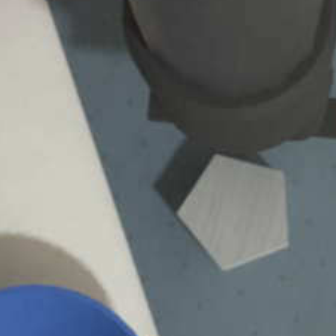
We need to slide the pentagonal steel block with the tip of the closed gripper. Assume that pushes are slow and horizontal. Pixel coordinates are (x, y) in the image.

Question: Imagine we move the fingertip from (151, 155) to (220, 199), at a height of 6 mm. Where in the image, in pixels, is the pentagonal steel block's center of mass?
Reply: (238, 213)

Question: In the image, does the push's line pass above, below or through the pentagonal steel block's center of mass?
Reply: Through it

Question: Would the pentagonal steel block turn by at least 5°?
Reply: No
